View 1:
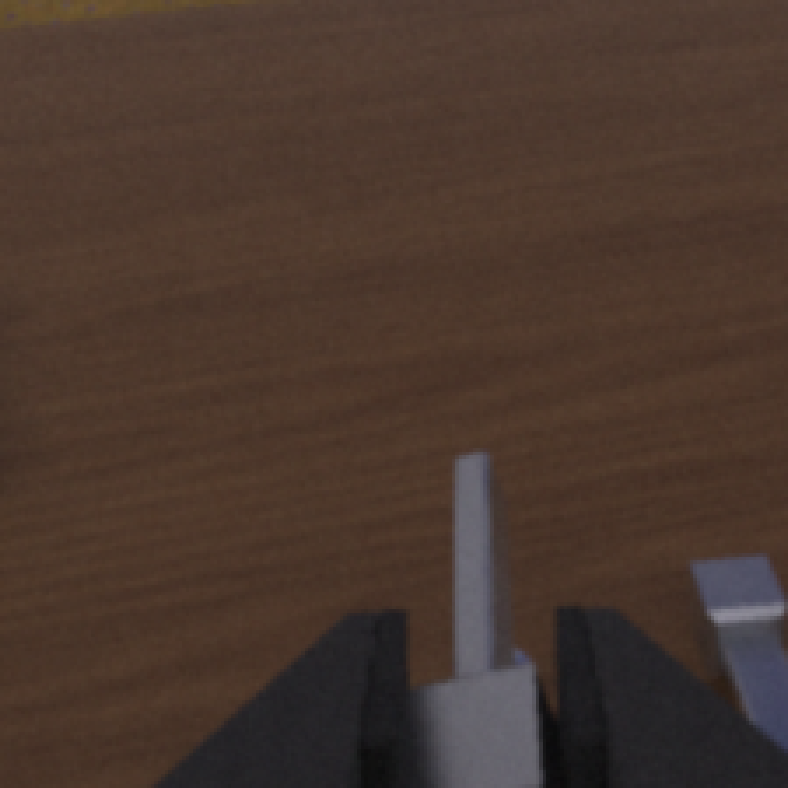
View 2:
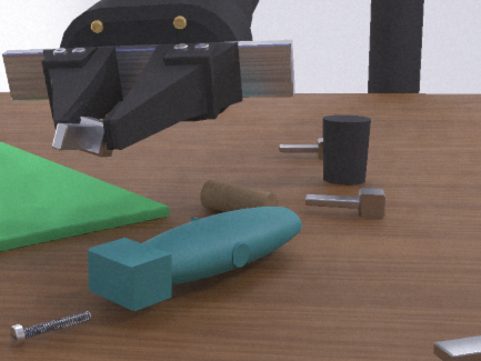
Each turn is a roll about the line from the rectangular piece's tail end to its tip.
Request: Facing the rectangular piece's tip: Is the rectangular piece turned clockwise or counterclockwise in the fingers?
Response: clockwise
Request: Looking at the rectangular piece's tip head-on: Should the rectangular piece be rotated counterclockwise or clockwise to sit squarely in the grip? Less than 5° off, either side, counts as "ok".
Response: counterclockwise
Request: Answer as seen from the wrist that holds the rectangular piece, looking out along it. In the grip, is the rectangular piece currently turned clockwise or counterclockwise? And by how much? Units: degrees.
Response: counterclockwise, 16°
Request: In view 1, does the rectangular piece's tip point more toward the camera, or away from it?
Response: away
